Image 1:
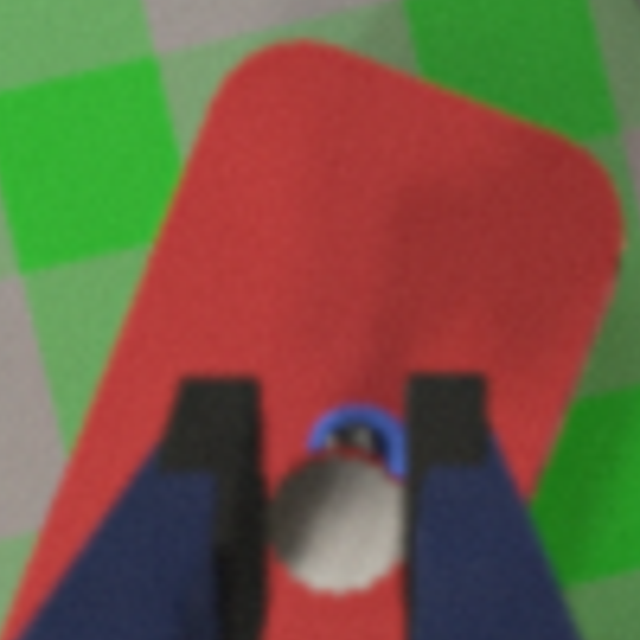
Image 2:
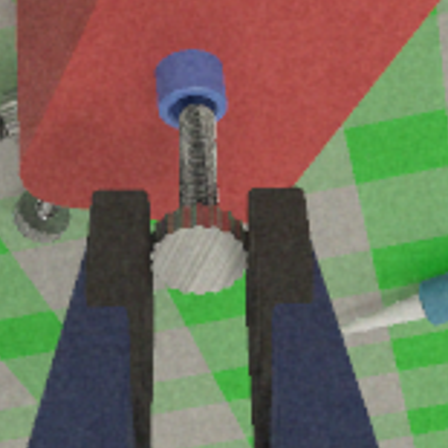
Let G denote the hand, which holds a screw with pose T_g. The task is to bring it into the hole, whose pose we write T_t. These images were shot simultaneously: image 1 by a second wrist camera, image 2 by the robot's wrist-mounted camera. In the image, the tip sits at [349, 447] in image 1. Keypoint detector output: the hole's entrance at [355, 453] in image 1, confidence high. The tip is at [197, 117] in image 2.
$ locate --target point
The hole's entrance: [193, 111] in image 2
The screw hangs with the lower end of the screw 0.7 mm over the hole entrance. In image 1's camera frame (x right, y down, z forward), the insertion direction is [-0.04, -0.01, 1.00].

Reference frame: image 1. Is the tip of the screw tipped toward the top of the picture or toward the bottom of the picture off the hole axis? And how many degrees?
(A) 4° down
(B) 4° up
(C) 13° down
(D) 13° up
D
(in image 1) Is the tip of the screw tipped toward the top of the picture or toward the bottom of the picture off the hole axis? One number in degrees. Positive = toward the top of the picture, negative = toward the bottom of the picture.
13
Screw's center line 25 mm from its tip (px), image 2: [199, 249]
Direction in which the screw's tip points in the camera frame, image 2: [-0.02, -0.74, 0.68]
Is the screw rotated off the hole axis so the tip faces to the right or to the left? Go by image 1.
Left
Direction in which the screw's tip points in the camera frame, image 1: [-0.12, -0.24, 0.96]
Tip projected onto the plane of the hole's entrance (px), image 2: [196, 113]
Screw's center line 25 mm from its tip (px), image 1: [338, 517]
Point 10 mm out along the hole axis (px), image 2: [199, 172]
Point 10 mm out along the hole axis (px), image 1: [343, 454]
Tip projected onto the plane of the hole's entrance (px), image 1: [350, 447]
